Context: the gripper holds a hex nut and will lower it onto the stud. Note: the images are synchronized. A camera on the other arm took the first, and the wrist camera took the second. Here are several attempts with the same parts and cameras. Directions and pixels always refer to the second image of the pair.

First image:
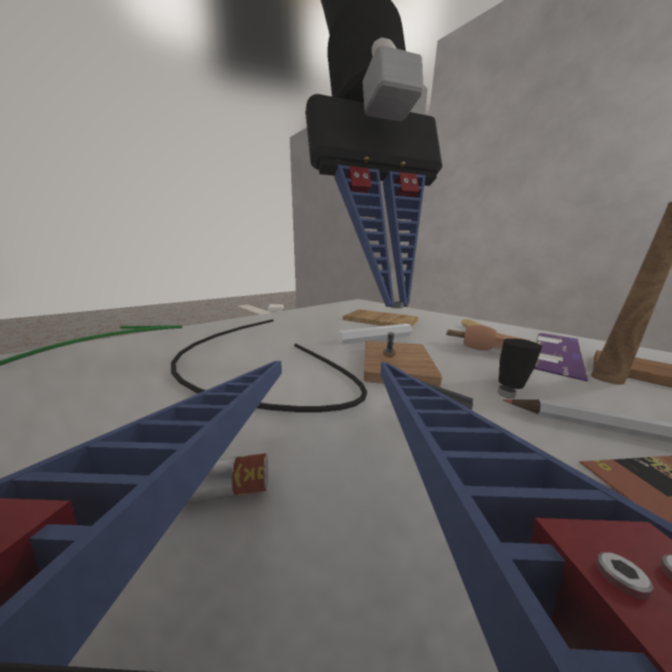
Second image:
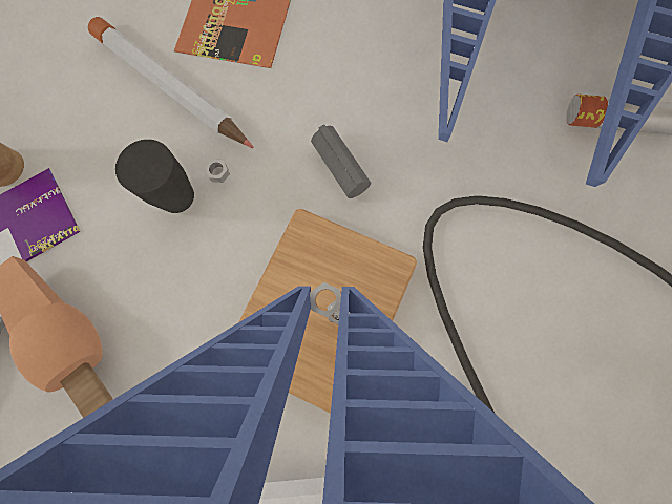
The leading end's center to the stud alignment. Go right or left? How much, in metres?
0.0033 m right
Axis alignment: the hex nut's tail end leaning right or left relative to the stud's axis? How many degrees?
0°
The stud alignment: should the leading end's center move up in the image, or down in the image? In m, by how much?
0.0003 m up

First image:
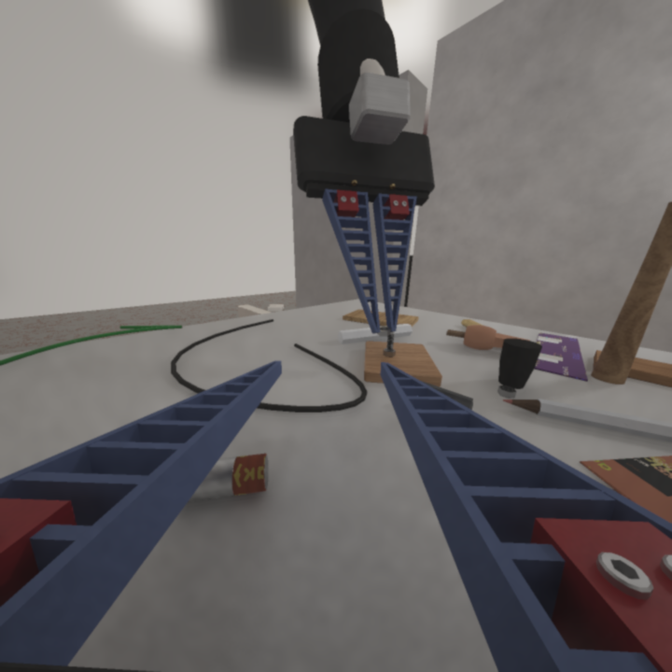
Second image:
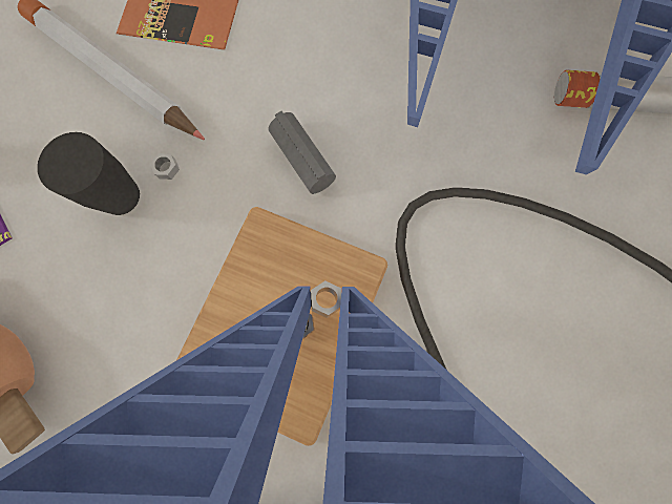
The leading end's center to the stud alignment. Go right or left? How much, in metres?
0.0103 m left
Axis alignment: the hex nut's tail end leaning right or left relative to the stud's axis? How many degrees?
8° right
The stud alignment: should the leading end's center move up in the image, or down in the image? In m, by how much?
0.0061 m down

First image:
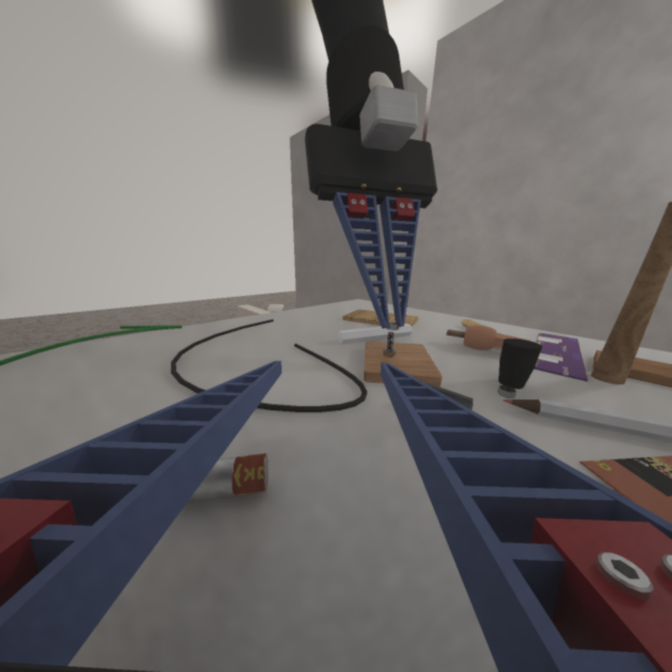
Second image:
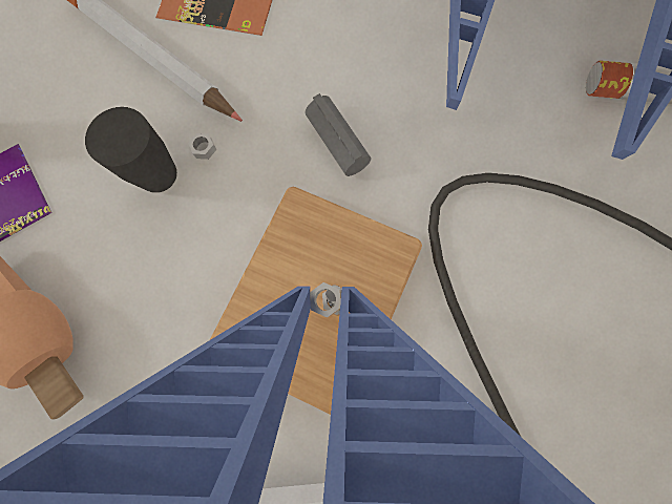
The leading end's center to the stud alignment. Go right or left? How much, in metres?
0.0023 m right
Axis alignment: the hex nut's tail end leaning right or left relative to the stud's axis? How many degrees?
3° left
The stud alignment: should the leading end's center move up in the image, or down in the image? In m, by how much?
0.0025 m up

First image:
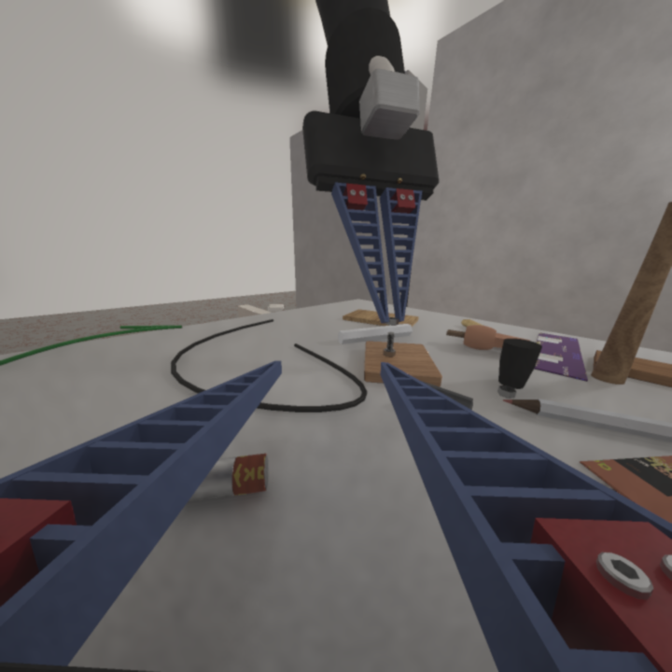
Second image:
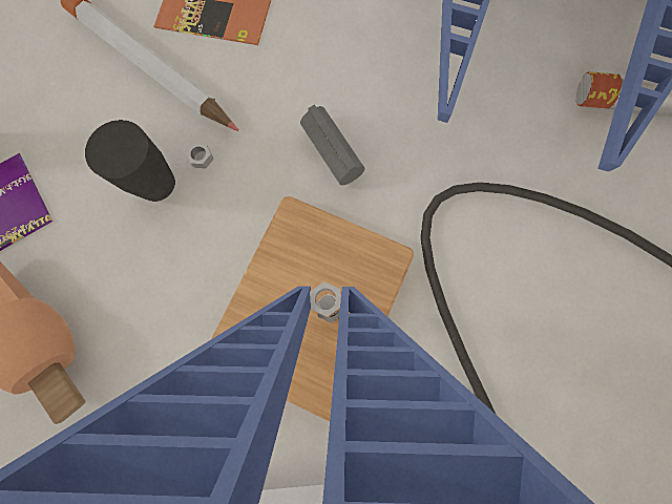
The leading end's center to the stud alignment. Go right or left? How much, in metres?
0.0000 m
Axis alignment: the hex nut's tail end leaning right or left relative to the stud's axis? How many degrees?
0°
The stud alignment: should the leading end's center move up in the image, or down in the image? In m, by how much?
0.0000 m

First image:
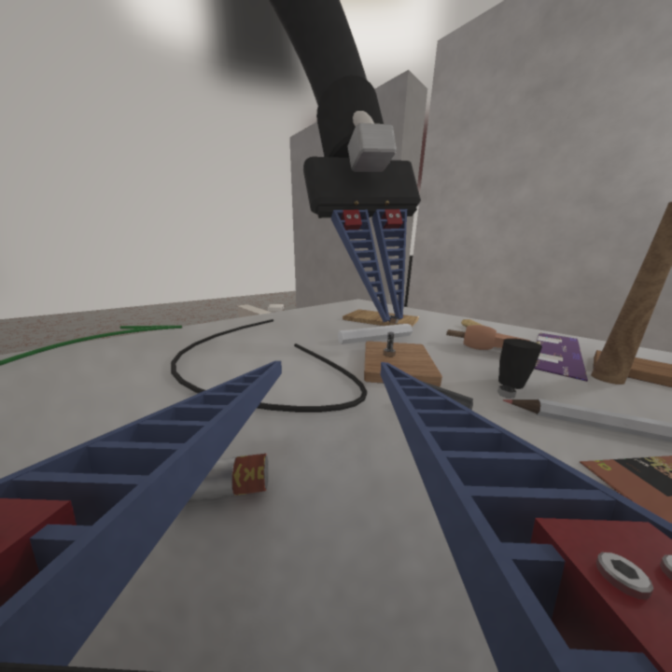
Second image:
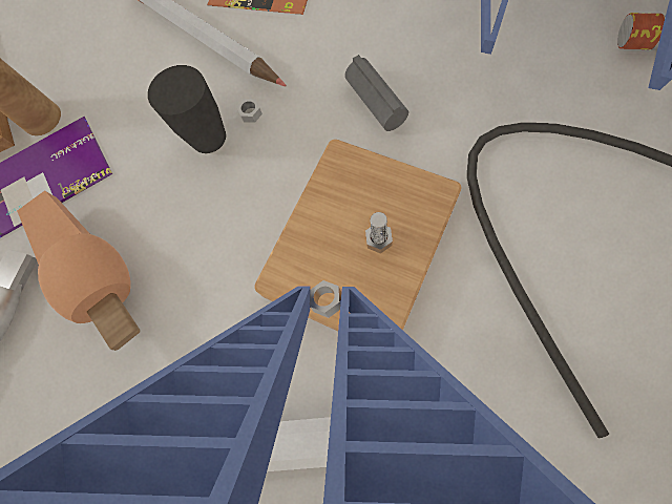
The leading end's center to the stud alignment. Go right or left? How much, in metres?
0.0219 m right
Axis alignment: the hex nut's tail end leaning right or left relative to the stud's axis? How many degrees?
6° left
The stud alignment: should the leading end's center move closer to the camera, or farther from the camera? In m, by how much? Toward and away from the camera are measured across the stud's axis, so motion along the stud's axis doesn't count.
0.0255 m farther

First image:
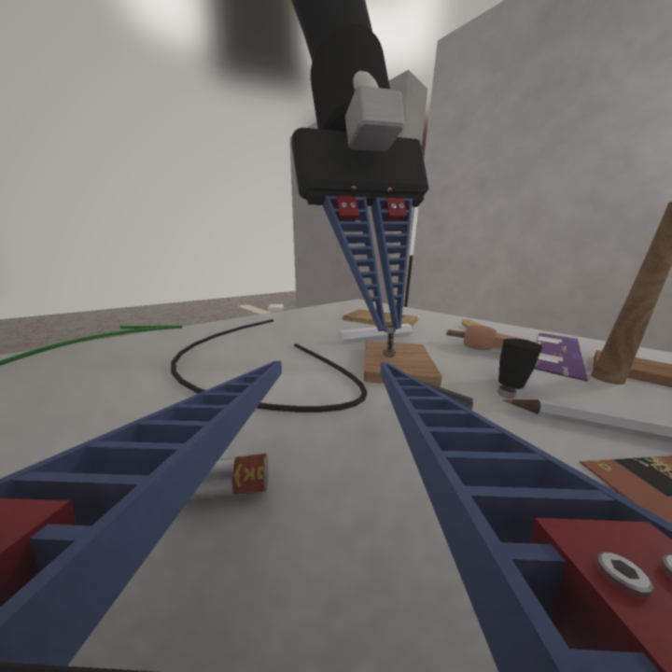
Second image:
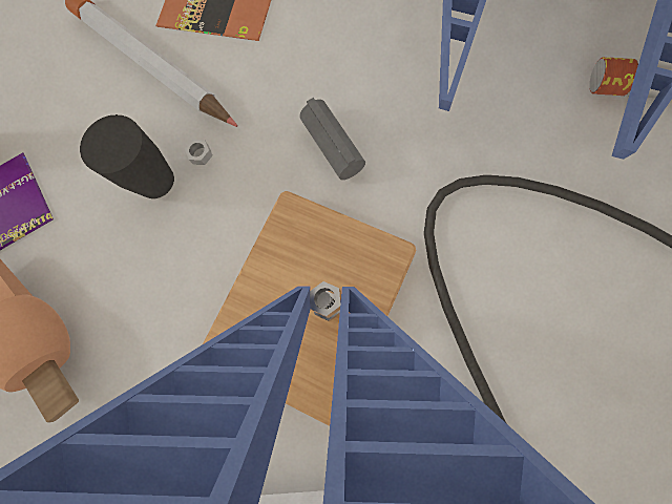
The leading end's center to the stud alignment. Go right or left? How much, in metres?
0.0019 m left
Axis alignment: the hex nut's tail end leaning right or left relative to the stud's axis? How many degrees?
4° left
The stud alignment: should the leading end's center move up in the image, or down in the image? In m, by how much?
0.0007 m up
